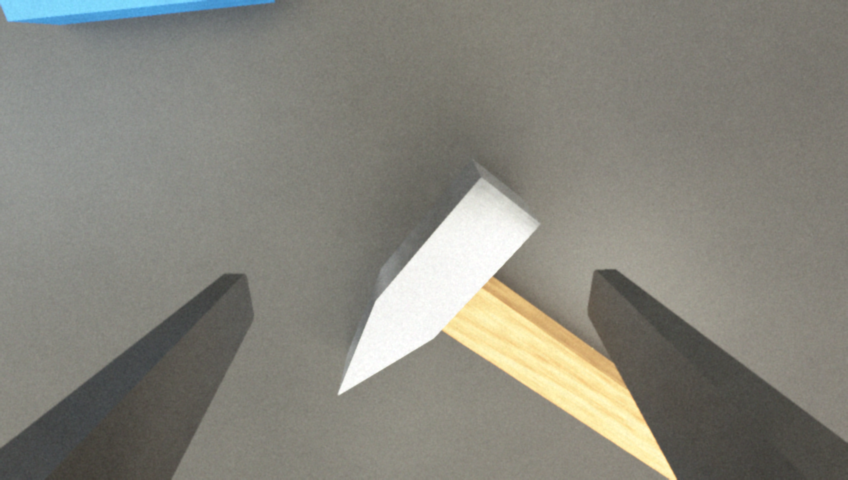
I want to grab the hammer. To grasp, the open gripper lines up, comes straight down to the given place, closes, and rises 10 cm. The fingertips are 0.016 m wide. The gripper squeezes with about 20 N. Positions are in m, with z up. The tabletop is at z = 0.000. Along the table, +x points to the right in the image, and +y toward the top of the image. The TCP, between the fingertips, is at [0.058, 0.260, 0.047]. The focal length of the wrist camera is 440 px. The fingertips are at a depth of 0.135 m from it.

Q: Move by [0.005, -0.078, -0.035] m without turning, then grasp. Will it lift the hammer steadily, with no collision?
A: No.

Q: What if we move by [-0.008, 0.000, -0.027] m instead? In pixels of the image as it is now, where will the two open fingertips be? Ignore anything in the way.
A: [253, 257] and [540, 253]

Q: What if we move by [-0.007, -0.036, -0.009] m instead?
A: [255, 369] and [547, 365]

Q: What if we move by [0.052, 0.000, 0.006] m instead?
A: [420, 304] and [770, 299]
